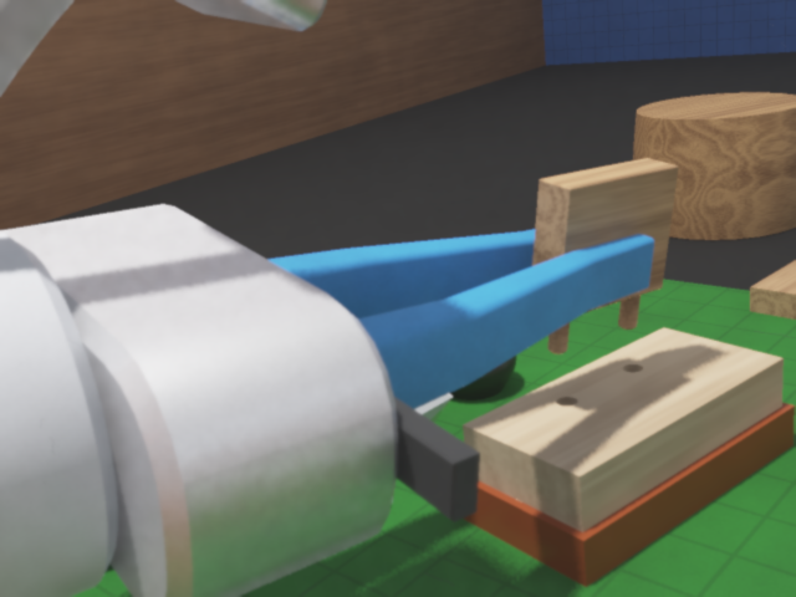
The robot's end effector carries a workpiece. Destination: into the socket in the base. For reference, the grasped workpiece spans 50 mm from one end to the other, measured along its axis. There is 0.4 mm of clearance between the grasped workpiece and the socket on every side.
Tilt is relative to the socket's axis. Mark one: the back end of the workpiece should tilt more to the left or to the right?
left
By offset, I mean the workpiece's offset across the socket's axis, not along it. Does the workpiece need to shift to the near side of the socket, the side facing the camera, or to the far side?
far
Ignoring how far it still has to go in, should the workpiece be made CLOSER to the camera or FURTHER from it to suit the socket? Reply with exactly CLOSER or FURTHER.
FURTHER
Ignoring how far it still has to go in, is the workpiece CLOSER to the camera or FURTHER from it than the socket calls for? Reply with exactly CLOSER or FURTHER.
CLOSER
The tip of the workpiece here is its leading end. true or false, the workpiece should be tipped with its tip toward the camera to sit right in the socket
true
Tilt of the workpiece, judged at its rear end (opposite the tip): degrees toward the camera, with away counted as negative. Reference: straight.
2°
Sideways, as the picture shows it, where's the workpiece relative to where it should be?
Too far left
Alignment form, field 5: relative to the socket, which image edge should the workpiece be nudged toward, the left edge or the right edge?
Right edge
